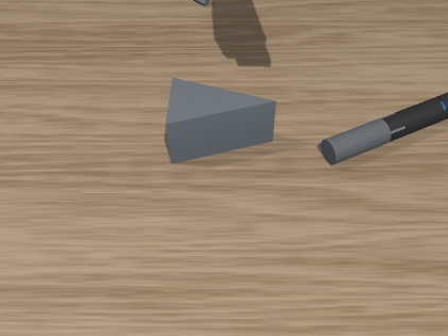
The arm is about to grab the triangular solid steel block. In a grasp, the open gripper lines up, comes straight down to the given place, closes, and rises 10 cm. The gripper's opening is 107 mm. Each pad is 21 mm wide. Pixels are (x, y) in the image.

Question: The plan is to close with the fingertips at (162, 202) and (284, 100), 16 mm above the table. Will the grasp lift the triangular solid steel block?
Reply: Yes.
